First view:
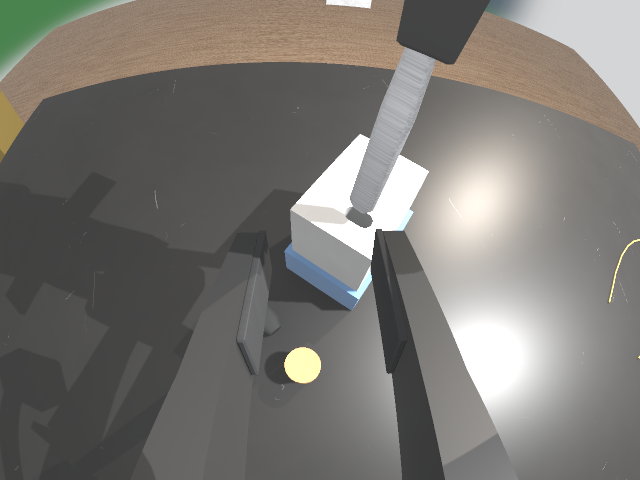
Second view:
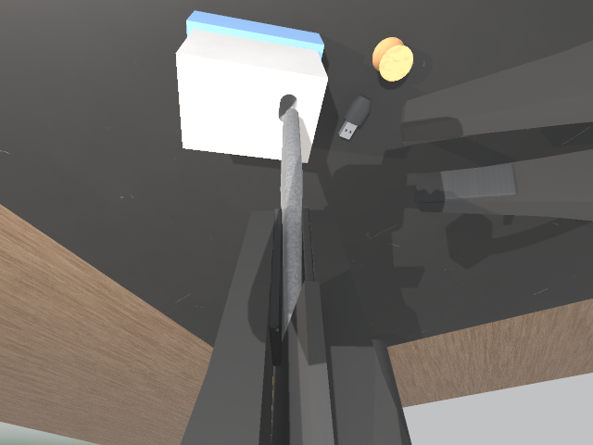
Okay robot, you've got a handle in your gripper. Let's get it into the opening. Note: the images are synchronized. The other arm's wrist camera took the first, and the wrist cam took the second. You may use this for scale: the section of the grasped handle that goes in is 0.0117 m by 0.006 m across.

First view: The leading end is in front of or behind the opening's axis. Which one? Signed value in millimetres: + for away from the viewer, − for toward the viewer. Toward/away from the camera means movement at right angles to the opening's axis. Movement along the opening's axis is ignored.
-0.7

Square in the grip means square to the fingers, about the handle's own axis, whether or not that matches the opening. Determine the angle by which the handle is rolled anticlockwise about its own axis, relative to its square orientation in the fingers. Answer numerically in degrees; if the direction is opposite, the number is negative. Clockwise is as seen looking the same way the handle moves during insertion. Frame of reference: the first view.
-12

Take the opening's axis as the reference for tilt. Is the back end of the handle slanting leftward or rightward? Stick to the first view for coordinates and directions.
It slants rightward.

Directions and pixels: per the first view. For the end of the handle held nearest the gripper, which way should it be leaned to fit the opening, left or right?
left

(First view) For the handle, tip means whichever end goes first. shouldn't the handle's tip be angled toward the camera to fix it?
no

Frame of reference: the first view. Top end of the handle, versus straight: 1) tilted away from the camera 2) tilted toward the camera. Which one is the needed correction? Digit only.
2

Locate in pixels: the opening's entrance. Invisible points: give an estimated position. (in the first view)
(358, 217)

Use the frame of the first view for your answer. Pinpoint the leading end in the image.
(359, 207)

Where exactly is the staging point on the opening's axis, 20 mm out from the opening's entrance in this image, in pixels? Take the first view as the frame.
(366, 191)

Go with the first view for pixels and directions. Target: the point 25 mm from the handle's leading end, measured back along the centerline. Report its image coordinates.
(375, 170)

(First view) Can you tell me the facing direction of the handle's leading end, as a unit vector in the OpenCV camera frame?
[-0.12, 0.46, 0.88]

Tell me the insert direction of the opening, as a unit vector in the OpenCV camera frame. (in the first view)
[-0.05, 0.45, 0.89]

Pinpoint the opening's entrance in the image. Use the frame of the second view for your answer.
(287, 109)

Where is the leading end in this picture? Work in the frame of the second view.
(290, 118)

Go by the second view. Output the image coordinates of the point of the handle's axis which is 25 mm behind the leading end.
(290, 142)

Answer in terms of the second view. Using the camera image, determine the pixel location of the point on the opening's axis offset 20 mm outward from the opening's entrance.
(290, 128)

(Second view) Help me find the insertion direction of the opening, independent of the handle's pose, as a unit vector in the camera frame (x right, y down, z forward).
[-0.05, -0.69, 0.72]

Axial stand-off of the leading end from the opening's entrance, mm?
8.1 mm

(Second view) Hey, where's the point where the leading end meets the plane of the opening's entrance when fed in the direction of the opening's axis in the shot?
(289, 110)

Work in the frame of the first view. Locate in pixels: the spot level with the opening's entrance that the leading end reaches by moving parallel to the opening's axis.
(356, 217)

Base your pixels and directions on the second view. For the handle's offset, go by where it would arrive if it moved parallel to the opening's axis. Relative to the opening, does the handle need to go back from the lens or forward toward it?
Forward toward the lens, 0.7 mm.

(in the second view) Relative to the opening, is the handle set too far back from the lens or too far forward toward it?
Too far back from the lens, 0.7 mm.
